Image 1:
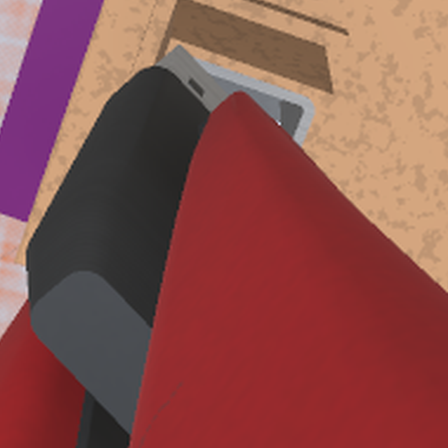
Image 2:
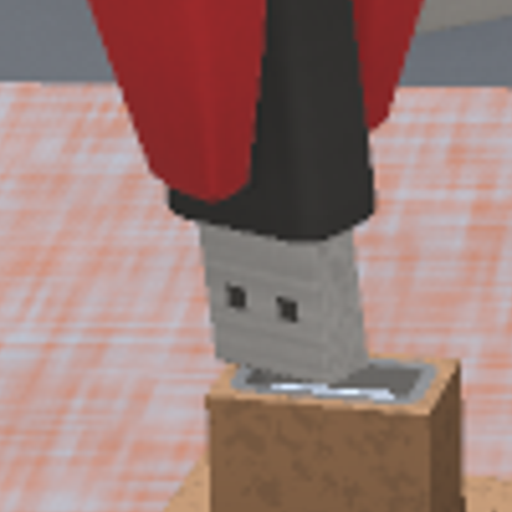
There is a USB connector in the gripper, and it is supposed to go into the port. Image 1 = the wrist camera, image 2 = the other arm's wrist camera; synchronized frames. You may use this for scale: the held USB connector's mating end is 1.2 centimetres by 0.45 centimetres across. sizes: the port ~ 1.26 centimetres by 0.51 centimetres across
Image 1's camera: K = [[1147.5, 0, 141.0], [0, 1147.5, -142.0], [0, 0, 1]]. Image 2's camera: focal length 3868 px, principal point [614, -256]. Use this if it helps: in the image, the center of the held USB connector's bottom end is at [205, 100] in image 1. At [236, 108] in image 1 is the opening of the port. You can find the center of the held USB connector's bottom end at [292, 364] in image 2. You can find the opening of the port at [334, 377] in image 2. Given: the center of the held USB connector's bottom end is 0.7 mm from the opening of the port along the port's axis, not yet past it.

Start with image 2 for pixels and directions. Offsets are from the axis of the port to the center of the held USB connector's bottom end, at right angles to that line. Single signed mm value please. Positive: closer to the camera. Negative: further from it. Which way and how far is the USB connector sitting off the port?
-1.0
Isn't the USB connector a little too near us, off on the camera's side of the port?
No
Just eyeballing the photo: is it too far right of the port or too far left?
It's too far left.
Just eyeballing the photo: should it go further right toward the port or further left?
It should go further right.
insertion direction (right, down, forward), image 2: [0.01, 0.96, 0.28]
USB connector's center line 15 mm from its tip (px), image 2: [267, 175]
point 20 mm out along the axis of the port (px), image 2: [325, 127]
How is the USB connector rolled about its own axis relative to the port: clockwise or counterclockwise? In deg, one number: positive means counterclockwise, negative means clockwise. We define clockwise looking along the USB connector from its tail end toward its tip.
-27
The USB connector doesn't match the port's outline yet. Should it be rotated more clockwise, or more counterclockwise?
It should be rotated more counterclockwise.
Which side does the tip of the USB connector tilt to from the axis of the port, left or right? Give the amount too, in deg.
5° right
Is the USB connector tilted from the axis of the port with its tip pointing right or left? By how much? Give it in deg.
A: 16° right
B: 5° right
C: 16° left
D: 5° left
B
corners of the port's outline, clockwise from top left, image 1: [184, 64], [305, 107], [287, 151], [168, 110]
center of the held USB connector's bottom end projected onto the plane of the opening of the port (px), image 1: [205, 97]
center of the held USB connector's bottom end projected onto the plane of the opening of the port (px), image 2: [292, 373]
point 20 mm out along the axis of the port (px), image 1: [234, 210]
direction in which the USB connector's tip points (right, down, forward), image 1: [0.17, -0.15, 0.97]
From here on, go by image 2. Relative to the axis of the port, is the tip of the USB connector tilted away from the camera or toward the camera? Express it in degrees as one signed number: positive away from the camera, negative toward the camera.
-3
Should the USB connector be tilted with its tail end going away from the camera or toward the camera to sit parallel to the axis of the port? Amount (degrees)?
3° toward
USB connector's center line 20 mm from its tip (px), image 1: [177, 188]
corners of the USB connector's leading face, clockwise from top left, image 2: [214, 361], [256, 339], [371, 367], [329, 390]
